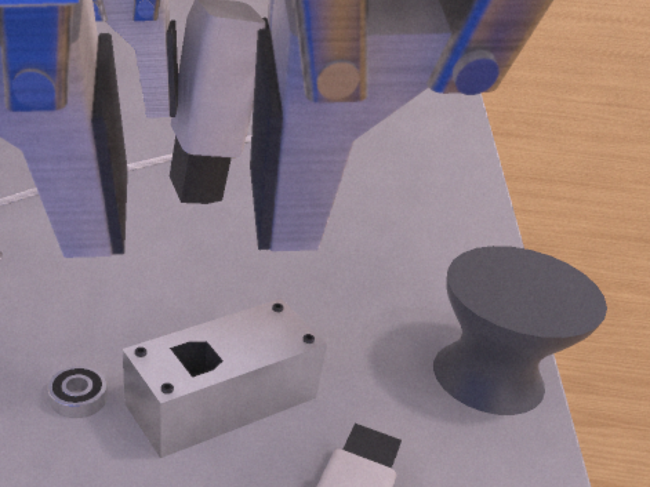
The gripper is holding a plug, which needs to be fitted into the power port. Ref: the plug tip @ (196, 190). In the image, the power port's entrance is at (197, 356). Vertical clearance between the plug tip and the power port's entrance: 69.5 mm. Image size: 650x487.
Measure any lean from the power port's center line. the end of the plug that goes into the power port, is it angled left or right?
left
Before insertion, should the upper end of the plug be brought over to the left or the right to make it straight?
left
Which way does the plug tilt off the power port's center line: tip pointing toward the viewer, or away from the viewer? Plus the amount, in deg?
toward, 4°
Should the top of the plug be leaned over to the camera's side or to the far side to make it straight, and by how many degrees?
To the camera's side, 4 degrees.
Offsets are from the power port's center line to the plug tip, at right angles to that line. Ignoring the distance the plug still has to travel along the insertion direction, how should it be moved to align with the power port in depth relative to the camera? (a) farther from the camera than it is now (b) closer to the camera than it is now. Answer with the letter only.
b
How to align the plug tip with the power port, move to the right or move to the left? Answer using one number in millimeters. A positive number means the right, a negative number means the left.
3.3
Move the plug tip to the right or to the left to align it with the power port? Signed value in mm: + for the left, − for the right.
-3.3
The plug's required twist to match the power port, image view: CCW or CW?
CCW
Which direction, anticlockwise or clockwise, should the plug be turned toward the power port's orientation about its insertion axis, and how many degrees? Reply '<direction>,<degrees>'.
anticlockwise,16
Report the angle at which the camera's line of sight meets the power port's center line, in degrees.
48°
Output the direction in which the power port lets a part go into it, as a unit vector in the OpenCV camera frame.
[-0.04, 0.73, 0.68]
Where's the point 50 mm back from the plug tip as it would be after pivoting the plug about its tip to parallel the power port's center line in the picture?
(202, 34)
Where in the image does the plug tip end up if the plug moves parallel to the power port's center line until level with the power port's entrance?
(190, 347)
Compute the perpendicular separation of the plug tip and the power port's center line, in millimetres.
6.1 mm
